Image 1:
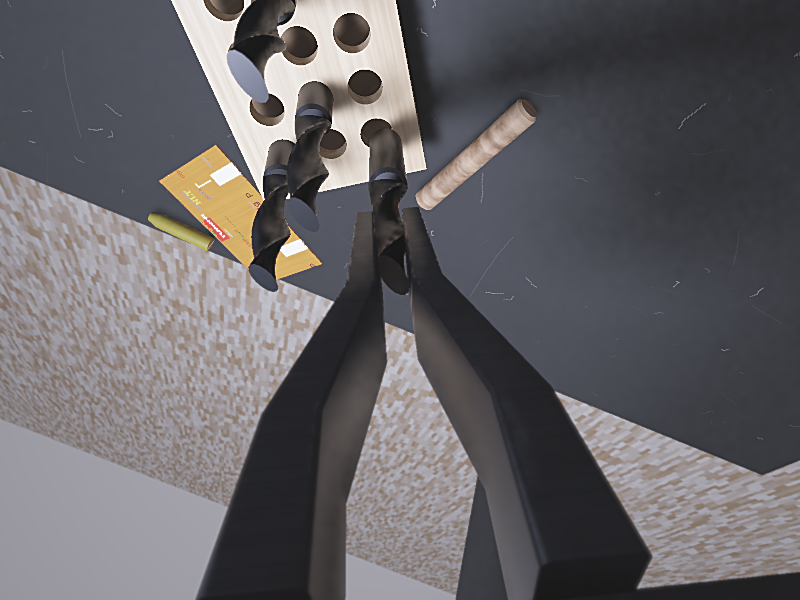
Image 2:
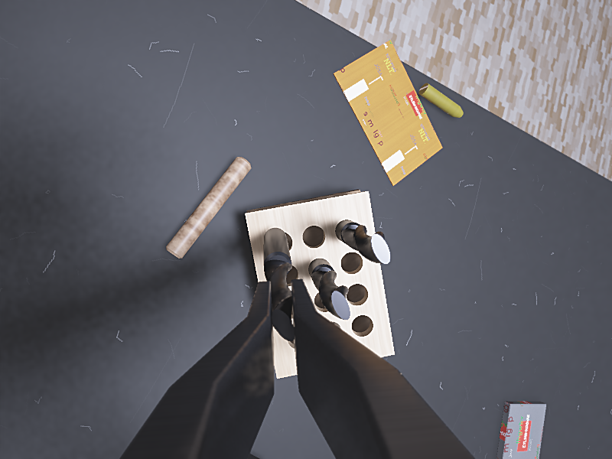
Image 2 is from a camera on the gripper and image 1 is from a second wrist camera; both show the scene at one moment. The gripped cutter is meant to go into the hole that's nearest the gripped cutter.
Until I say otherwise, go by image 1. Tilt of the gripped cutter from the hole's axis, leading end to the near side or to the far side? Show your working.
Leading end at [385, 143]
50 mm back along its center line: [388, 196]
If it were straight, that would be at [393, 221]
The difference has a component of 23.6 px to the near side
At about 2.69 px/mm, that's 23.6 / 2.69 = 8.8 mm
Its rear end leans asin(8.8 / 50) = 10° that way, so its leading end points to the far side
Answer: far side

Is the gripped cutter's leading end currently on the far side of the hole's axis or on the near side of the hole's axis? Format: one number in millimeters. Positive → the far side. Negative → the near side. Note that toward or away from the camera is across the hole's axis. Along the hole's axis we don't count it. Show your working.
Leading end at [385, 143], hole at [376, 134]
Gap along the axis ≈ 2.1 mm
Pushed straight in, it lands at [385, 140]
Its miss has a component of 7.7 px to the far side
Scale that way ≈ 2.43 px/mm
Offset = 7.7 / 2.43 = 3.2 mm
Answer: 3.2
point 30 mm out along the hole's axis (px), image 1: [380, 176]
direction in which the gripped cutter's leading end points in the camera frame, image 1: [-0.04, -0.57, 0.82]
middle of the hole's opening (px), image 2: [281, 243]
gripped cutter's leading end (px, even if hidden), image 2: [275, 238]
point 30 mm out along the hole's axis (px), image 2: [282, 251]
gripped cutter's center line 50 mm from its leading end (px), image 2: [278, 271]
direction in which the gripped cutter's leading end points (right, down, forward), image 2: [-0.10, -0.26, 0.96]
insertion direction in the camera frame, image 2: [-0.08, -0.09, 0.99]
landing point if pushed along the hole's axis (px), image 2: [275, 237]
